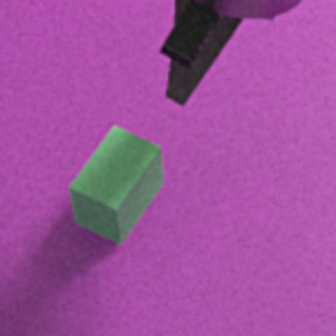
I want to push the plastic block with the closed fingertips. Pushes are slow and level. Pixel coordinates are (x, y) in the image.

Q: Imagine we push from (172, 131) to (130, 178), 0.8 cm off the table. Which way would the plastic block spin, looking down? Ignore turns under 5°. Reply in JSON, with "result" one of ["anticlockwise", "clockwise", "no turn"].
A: {"result": "no turn"}
